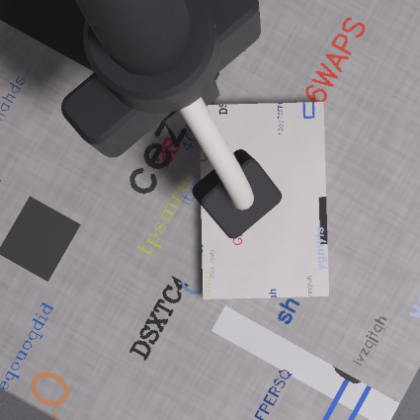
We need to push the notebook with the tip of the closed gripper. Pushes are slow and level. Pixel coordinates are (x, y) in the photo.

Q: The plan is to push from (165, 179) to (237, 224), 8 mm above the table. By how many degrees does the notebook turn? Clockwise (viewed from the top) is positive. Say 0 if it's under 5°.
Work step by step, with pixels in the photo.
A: In the photo, it goes mostly right.
The center of mass is at (263, 200).
The push's line passes below the center of mass.
Pushing right, below the center of mass, turns it counterclockwise.
Answer: -23
